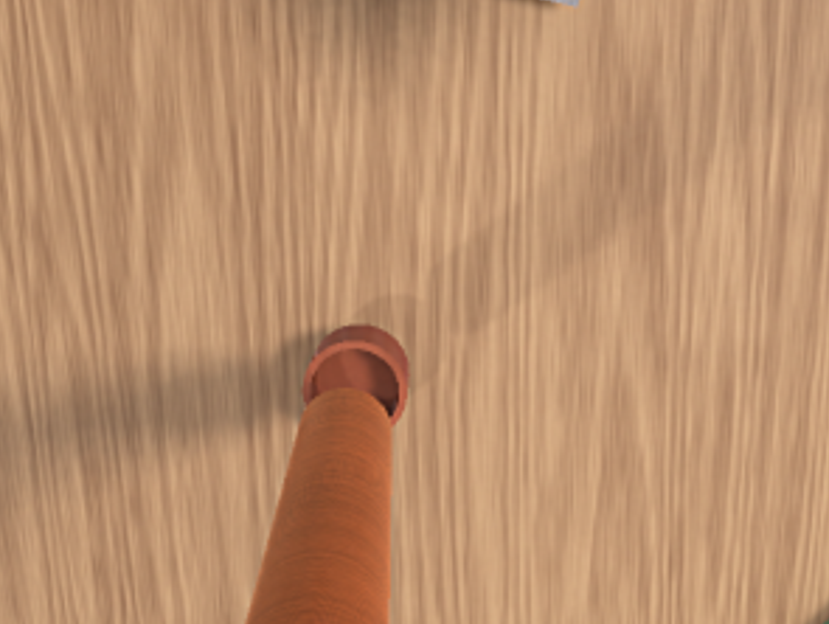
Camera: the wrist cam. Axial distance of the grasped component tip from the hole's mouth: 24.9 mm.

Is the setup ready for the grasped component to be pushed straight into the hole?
Not yet. Tilt the grasped component's back end 2.2° to the left, pivoting on its tip. Then slide it straight in.
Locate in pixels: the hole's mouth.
(354, 392)
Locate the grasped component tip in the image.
(345, 432)
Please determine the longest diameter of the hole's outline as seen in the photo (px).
90
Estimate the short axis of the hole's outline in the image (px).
85
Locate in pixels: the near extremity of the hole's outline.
(366, 350)
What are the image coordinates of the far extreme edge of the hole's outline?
(344, 432)
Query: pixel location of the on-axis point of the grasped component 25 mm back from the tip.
(338, 483)
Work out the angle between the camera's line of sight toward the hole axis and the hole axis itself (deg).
17.2
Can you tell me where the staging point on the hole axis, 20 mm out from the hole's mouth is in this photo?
(346, 423)
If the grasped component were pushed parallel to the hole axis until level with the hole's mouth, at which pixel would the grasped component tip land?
(356, 392)
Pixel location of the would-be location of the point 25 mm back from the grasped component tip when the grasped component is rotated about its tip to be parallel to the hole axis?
(331, 483)
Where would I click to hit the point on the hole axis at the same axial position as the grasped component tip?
(344, 431)
